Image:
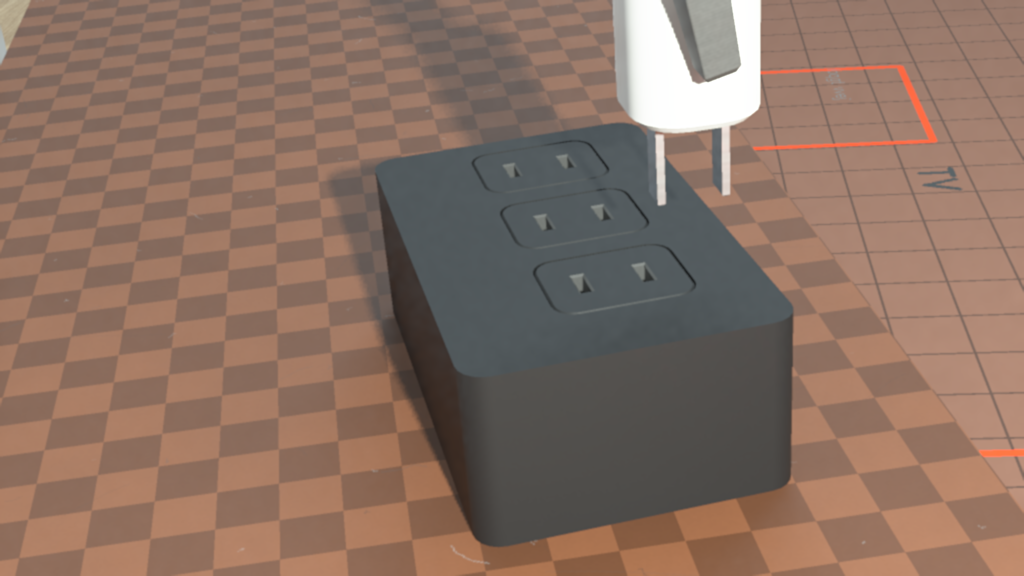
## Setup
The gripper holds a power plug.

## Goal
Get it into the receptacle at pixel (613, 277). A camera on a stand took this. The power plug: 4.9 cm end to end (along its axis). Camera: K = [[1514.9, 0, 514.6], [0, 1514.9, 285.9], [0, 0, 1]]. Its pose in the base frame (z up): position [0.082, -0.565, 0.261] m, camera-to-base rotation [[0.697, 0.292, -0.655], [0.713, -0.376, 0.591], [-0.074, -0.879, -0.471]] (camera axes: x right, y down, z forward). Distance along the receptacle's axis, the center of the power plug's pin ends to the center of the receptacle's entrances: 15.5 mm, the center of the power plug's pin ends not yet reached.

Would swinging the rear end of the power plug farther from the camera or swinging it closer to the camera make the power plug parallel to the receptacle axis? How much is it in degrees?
0 degrees
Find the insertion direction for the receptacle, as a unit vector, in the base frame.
[0.00, 0.00, -1.00]
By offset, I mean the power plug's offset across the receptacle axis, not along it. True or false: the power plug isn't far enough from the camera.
False
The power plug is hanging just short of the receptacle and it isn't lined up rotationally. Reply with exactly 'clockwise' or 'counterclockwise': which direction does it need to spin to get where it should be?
counterclockwise
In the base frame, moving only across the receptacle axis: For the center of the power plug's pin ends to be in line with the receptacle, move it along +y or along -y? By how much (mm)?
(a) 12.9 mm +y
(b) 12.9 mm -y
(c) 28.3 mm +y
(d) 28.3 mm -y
b
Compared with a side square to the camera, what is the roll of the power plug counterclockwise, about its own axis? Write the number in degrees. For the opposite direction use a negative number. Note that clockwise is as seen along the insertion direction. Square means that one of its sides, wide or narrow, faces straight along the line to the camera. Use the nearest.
16
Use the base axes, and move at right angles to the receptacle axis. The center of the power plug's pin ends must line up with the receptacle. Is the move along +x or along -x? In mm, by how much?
-x, 8.9 mm
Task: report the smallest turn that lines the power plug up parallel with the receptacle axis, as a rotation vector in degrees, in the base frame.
[0, 0, 0]
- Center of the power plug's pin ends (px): (689, 194)
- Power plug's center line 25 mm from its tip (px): (686, 71)
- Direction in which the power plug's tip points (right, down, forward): [0.07, 0.88, 0.47]
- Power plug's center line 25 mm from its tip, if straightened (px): (686, 71)
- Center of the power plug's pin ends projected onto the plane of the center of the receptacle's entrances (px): (690, 266)
